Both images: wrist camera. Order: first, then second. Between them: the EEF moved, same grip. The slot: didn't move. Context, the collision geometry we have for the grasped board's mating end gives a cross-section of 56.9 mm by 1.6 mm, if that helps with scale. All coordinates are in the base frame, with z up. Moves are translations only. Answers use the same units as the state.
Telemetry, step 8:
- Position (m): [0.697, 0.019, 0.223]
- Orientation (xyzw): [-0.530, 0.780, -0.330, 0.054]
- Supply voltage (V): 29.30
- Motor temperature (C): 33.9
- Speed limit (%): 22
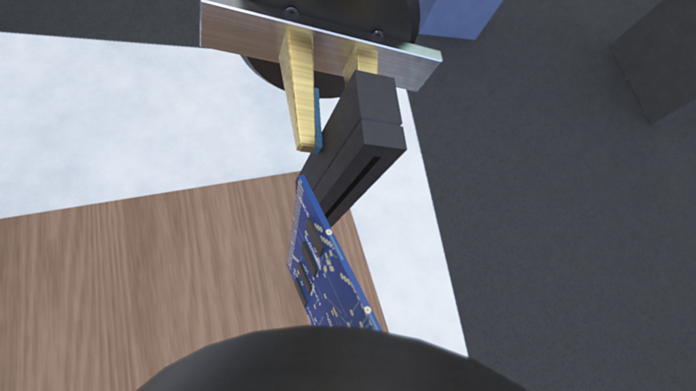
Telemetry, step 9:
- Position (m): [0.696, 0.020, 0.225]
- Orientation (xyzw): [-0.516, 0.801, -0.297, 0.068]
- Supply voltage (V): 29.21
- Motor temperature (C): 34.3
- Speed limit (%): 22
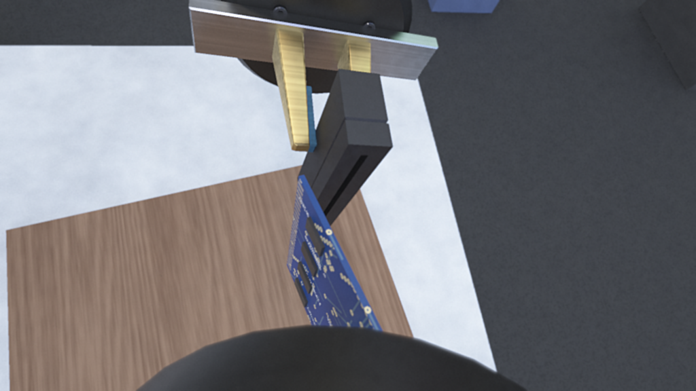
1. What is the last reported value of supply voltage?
29.21 V
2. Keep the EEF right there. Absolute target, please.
[0.696, 0.020, 0.225]
